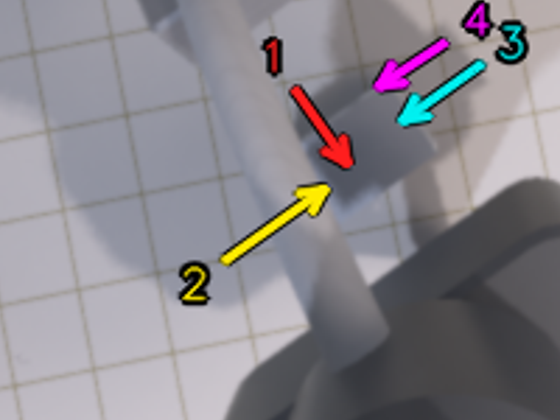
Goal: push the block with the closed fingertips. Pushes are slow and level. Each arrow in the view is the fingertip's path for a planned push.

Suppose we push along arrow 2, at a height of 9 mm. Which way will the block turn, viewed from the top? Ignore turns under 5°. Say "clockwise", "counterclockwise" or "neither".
neither
